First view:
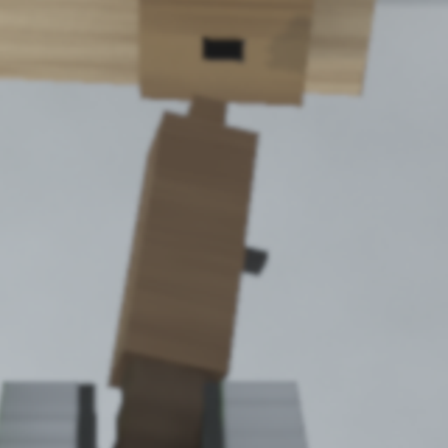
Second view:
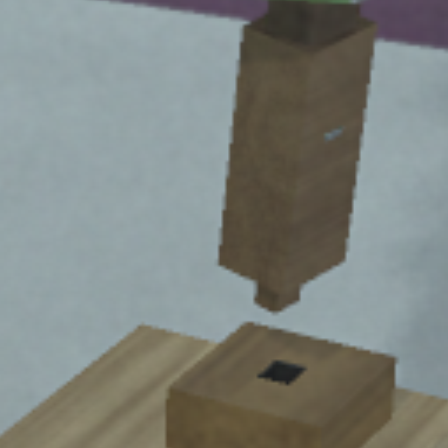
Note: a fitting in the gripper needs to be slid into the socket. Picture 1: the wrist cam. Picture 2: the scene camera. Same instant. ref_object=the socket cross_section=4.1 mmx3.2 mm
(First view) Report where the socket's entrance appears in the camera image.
[223, 49]

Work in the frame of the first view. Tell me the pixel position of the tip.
[207, 105]

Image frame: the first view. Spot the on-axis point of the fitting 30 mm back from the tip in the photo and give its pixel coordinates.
[167, 373]

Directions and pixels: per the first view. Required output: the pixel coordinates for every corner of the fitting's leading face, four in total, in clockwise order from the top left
[193, 93], [228, 102], [222, 117], [187, 108]

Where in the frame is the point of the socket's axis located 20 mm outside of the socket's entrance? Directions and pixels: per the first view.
[215, 200]

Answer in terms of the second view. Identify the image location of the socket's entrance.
[282, 372]

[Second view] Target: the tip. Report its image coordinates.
[276, 302]

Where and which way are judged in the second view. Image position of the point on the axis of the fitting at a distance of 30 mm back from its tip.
[309, 30]

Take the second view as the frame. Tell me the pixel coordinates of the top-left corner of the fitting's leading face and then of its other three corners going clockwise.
[253, 304], [277, 290], [299, 301], [275, 314]

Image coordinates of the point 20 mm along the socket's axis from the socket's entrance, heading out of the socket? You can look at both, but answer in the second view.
[291, 189]

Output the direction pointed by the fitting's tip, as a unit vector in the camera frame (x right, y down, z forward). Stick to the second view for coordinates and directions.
[0.00, 0.82, 0.57]

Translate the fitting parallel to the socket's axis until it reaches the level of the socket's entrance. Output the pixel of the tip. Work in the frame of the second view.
[273, 376]

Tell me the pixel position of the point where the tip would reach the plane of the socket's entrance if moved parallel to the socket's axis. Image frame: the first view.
[211, 46]

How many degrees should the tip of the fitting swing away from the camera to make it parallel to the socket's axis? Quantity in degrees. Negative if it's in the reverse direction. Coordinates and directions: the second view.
-6

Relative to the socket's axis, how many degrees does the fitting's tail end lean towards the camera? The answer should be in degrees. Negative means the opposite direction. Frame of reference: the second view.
+6

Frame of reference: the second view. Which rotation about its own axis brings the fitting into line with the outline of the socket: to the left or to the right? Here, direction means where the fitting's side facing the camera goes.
Right

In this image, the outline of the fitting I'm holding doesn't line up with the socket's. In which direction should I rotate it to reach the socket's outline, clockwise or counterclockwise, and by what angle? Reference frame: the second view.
Counterclockwise, 13°.

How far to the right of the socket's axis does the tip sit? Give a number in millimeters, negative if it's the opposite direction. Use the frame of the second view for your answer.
-1

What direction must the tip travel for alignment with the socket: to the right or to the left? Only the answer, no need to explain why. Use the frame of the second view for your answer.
Right

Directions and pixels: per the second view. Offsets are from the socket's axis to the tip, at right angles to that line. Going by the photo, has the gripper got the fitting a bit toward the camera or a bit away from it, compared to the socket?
A bit toward the camera, 1 mm.

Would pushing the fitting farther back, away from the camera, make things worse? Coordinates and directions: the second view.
No

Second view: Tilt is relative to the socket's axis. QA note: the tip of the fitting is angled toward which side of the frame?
Left

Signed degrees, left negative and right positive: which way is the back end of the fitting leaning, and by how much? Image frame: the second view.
+3°
